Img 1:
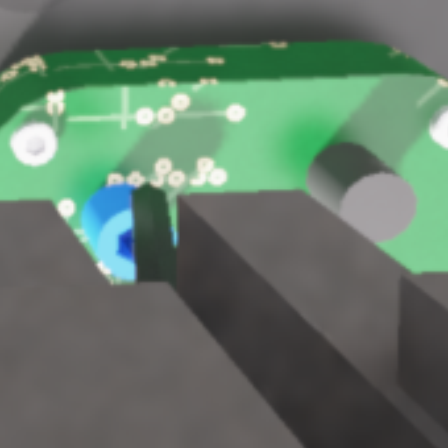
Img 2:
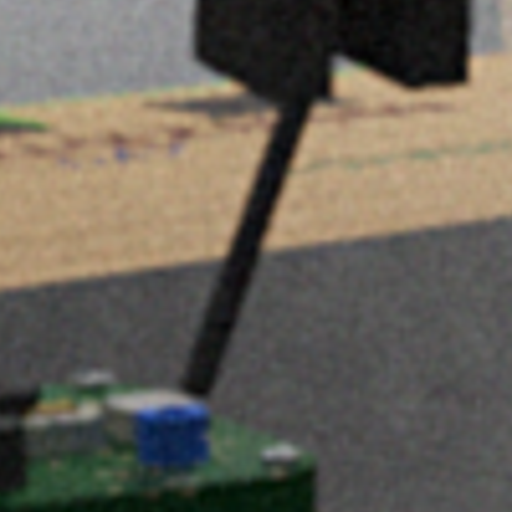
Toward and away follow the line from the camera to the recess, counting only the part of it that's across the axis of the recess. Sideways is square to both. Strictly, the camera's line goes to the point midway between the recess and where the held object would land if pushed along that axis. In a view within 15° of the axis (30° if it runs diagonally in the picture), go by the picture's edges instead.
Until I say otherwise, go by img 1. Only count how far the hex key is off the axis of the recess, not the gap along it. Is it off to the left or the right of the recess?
right
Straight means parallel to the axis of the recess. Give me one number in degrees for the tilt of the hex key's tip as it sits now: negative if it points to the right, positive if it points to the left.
-7°
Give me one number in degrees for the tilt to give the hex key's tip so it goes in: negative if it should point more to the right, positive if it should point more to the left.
+7°
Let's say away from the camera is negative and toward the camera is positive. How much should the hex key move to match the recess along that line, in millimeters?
-5 mm
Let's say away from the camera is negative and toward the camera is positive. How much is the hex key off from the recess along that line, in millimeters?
+5 mm
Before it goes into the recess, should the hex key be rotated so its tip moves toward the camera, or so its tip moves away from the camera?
It should be rotated so its tip moves toward the camera.
